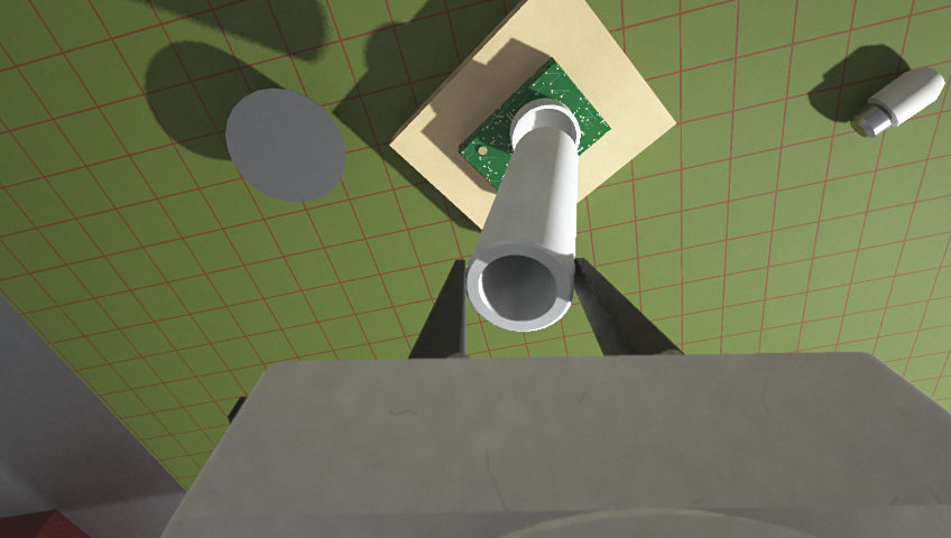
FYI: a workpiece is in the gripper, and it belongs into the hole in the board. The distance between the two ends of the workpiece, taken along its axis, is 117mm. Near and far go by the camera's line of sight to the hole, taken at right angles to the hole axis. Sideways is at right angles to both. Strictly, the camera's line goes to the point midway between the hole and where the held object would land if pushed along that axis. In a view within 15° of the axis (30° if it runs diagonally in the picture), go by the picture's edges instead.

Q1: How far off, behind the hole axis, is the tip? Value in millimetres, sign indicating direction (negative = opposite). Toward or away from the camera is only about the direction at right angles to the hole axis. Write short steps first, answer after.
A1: Tip at (545, 158), hole at (545, 139)
Gap along the axis ≈ 21.8 mm
Pushed straight in, it lands at (539, 144)
Its miss has a component of 1.7 px away from the viewer
Scale that way ≈ 1.81 px/mm
Offset = 1.7 / 1.81 = 0.9 mm
Answer: 0.9
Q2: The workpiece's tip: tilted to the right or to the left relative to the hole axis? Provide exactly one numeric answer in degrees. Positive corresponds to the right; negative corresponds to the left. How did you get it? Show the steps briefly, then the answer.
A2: Tip at (545, 158)
50 mm back along its center line: (536, 198)
If it were straight, that would be at (562, 202)
The difference has a component of 21.8 px to the left
At about 2.54 px/mm, that's 21.8 / 2.54 = 8.6 mm
Its rear end leans asin(8.6 / 50) = 10° that way, so its tip points to the right
Answer: 10
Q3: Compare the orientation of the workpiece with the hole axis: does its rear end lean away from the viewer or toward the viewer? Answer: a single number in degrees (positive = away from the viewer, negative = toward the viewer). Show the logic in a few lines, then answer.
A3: Tip at (545, 158)
50 mm back along its center line: (536, 198)
If it were straight, that would be at (562, 202)
The difference has a component of 13.1 px toward the viewer
At about 2.23 px/mm, that's 13.1 / 2.23 = 5.9 mm
Its rear end leans asin(5.9 / 50) = 7° that way, so its tip points away from the viewer
Answer: -7
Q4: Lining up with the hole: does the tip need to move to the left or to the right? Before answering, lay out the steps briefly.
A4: Tip at (545, 158), hole at (545, 139)
Gap along the axis ≈ 21.8 mm
Pushed straight in, it lands at (539, 144)
Its miss has a component of 8.0 px to the left
Scale that way ≈ 1.95 px/mm
Offset = 8.0 / 1.95 = 4.1 mm
Answer: Right
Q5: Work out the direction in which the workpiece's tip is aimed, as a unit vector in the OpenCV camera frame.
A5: [0.20, -0.50, 0.84]
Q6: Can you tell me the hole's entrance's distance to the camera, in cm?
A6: 26.5 cm
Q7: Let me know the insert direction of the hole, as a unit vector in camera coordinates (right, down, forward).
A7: [-0.01, -0.54, 0.84]
